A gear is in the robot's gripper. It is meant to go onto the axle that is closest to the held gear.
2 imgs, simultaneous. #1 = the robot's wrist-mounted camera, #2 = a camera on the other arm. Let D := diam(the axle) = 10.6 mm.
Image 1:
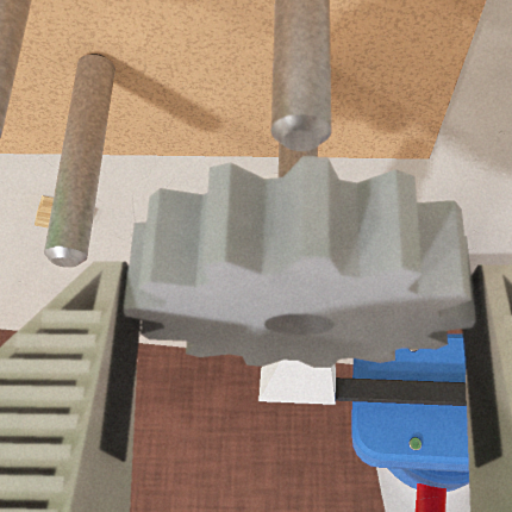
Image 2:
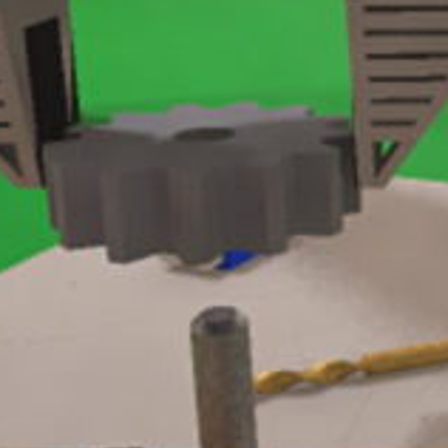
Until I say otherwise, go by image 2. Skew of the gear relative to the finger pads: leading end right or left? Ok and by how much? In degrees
0°
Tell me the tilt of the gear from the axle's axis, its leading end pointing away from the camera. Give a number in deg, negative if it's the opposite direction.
-1
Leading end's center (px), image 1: (299, 241)
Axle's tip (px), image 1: (301, 141)
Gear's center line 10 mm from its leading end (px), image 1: (299, 300)
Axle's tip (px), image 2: (218, 313)
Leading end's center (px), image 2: (210, 212)
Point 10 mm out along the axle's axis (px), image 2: (214, 261)
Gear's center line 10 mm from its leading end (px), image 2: (206, 157)
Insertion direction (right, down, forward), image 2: [0.02, 0.96, 0.27]
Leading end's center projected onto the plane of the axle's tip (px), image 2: (218, 313)
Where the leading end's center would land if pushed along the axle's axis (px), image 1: (300, 141)
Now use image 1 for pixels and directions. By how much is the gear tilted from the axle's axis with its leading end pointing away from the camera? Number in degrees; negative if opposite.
1
